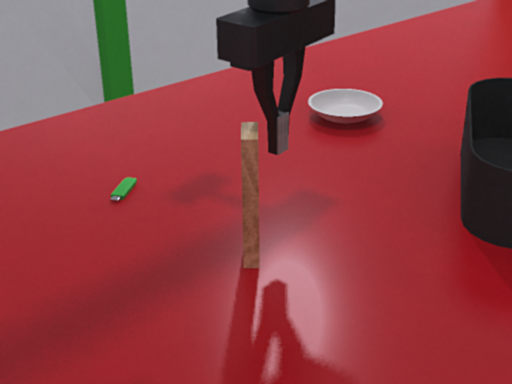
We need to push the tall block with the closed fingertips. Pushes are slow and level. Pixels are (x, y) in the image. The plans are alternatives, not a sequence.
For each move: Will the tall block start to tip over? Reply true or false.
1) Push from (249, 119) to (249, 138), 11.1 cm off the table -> true
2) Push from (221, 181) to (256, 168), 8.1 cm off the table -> true
